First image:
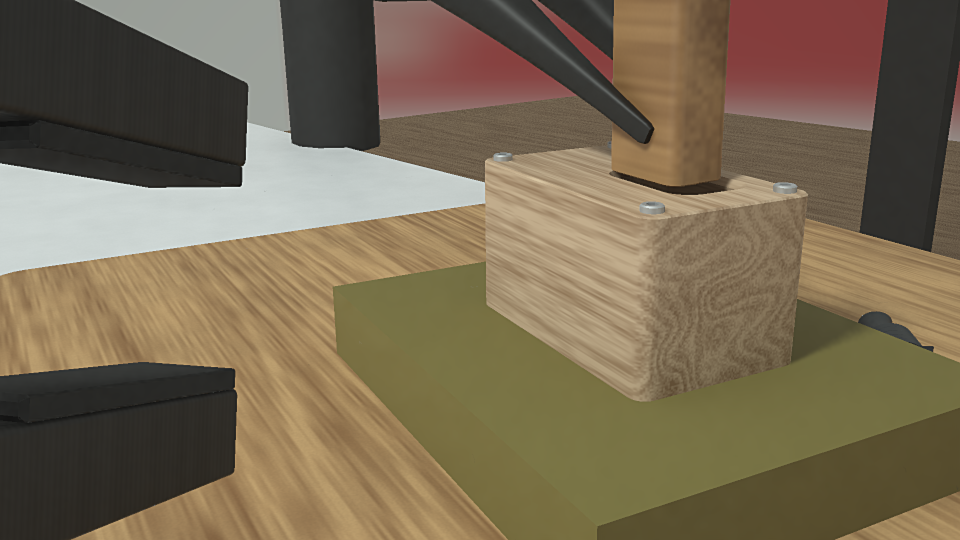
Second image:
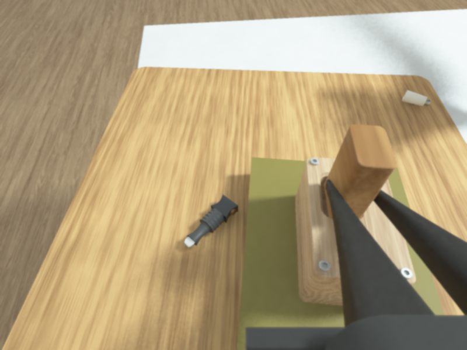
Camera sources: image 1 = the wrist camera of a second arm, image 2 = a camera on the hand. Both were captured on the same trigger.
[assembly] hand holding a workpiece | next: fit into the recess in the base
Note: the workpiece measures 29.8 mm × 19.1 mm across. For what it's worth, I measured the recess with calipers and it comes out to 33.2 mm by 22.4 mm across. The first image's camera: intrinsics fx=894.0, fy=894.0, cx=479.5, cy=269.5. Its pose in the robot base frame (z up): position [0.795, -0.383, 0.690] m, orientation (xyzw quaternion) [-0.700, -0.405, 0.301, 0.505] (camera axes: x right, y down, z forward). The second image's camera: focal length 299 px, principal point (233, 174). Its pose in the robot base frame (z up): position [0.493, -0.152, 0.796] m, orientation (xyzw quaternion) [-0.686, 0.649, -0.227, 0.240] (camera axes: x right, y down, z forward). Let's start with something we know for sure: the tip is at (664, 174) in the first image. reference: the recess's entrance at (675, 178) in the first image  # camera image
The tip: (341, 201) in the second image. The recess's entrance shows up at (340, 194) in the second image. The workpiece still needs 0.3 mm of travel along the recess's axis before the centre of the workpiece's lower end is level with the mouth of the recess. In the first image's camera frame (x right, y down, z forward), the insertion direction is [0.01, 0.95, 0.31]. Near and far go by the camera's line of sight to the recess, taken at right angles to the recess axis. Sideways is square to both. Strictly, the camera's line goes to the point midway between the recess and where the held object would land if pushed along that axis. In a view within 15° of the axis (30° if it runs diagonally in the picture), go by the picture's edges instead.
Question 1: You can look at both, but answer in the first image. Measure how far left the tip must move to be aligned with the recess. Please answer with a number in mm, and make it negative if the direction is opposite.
-3

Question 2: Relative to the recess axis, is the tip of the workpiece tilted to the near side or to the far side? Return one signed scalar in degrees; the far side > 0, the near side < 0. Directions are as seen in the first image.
+1

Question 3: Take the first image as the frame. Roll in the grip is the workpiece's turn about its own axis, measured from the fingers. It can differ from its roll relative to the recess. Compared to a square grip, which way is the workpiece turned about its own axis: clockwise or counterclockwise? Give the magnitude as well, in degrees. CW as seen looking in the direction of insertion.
Clockwise, 4°

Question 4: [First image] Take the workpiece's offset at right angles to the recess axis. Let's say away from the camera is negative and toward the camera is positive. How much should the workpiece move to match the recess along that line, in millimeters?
+4 mm

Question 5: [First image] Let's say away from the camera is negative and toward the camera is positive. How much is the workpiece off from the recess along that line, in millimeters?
-4 mm

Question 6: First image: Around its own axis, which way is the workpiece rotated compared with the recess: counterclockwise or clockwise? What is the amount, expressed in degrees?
Counterclockwise, 1°

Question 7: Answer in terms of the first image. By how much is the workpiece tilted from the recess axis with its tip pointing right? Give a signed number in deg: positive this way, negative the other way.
+1

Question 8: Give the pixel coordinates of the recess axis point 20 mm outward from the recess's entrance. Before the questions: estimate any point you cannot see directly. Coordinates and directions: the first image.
(679, 107)

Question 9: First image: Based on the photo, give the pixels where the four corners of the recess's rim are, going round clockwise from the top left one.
(608, 172), (670, 164), (747, 185), (682, 195)

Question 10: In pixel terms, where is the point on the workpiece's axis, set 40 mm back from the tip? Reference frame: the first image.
(669, 29)

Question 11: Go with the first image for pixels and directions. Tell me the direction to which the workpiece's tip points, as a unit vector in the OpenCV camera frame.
[0.03, 0.95, 0.32]

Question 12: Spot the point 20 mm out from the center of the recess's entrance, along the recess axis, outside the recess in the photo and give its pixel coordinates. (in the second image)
(349, 175)

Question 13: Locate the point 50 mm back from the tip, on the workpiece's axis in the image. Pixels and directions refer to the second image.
(371, 146)

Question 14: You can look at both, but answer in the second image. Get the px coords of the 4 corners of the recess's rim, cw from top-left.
(320, 173), (353, 176), (362, 218), (324, 215)

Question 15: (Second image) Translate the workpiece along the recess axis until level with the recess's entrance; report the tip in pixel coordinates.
(341, 201)

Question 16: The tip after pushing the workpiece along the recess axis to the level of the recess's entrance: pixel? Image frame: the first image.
(664, 175)

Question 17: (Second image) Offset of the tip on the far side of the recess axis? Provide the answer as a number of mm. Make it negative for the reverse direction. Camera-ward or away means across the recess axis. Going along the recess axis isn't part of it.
-5

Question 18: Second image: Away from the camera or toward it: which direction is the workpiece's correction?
Away from the camera.
